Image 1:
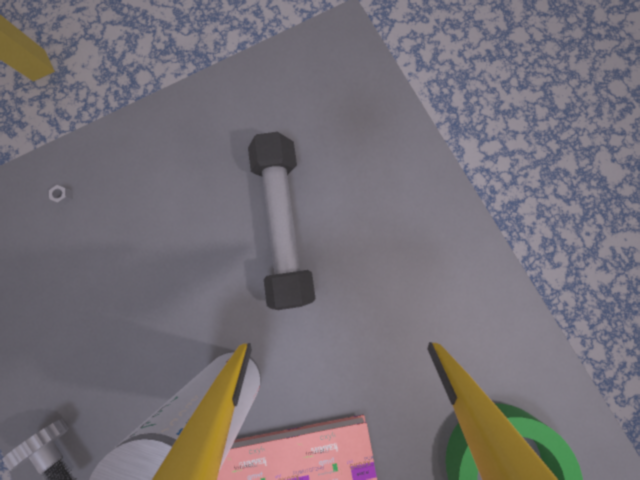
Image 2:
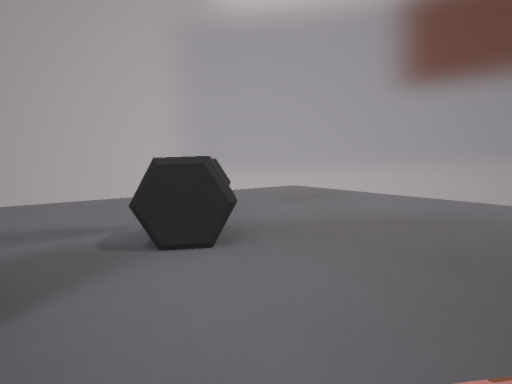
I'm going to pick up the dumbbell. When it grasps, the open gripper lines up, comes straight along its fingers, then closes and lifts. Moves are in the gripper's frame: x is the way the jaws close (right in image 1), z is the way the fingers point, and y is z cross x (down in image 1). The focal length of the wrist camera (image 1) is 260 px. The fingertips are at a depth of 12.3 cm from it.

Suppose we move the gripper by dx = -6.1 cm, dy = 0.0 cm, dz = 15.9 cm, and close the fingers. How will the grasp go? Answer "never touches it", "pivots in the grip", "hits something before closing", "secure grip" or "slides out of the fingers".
secure grip

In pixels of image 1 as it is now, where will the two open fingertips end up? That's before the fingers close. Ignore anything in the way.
(226, 214) and (308, 214)

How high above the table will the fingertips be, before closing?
1.0 cm
